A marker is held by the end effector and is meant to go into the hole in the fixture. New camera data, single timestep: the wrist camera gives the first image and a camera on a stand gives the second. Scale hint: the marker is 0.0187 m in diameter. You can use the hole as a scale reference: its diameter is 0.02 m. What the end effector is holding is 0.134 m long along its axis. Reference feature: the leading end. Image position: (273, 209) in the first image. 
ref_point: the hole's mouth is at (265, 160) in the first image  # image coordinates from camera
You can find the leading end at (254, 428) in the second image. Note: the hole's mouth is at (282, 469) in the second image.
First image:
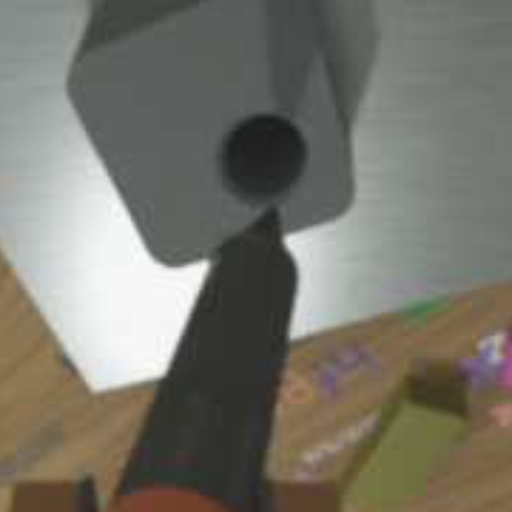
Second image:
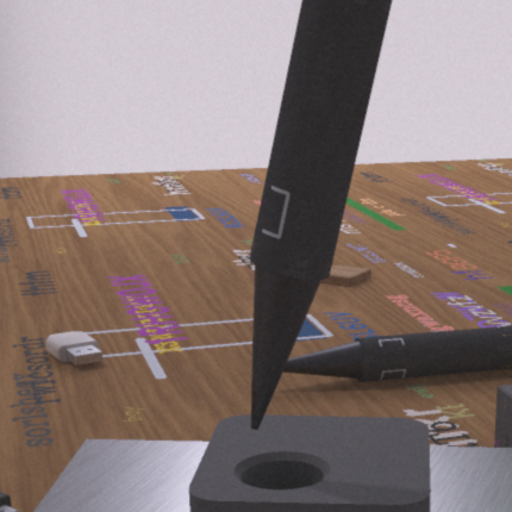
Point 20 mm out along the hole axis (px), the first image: (263, 206)
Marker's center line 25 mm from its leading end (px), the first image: (261, 249)
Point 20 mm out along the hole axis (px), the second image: (280, 392)
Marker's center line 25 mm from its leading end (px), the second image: (275, 330)
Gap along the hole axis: 11 mm
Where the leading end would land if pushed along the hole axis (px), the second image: (255, 469)
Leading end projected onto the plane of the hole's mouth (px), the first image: (274, 185)

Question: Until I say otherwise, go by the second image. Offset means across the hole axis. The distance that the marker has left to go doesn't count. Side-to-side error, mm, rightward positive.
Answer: -6 mm

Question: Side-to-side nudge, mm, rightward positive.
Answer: 6 mm

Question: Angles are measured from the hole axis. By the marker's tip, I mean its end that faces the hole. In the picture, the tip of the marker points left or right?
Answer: left

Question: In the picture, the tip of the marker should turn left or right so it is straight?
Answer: right
